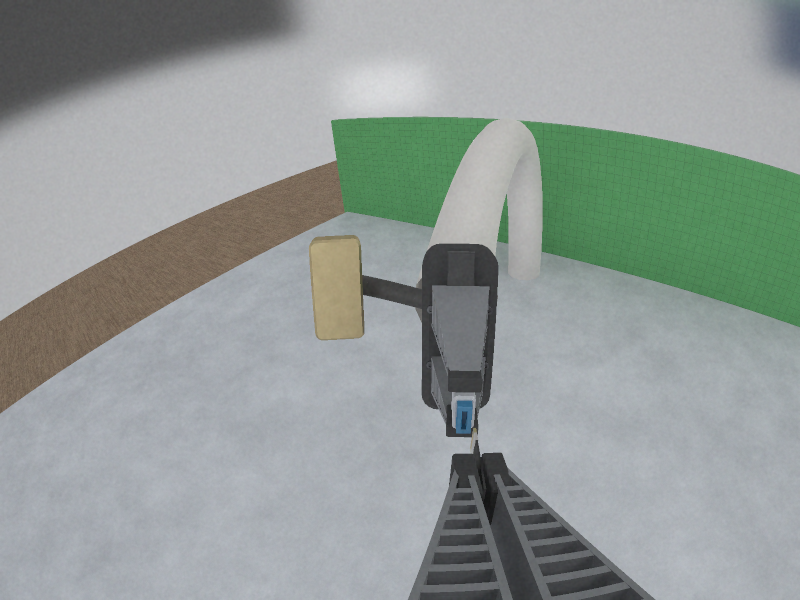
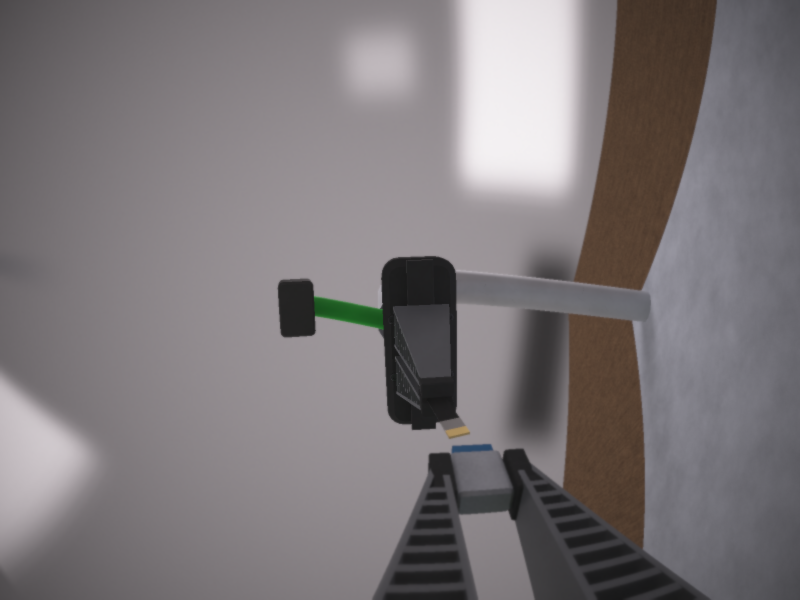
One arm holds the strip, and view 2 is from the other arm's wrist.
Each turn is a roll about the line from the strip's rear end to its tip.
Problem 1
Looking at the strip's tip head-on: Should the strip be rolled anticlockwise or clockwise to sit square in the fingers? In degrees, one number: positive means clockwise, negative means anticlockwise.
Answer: 4
